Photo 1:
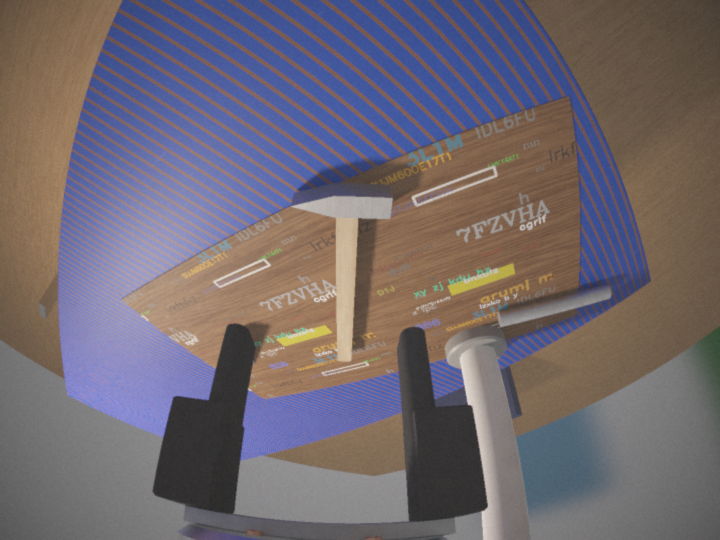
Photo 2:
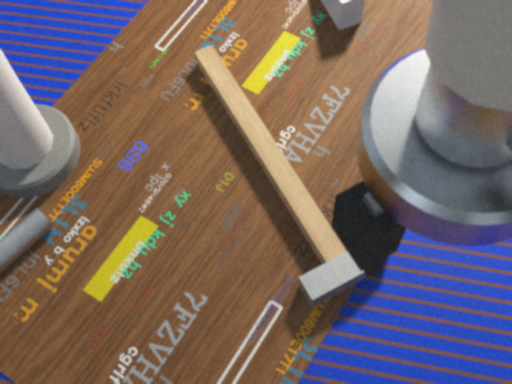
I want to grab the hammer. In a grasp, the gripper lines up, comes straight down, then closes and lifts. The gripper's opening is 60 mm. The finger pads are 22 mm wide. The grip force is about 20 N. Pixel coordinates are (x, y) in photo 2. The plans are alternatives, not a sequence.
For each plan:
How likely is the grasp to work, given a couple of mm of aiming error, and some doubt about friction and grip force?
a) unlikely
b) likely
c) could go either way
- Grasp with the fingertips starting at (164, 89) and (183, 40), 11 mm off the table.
a
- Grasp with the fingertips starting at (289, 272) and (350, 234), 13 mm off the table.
b
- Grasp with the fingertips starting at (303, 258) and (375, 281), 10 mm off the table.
c
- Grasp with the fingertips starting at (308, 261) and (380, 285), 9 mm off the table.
b
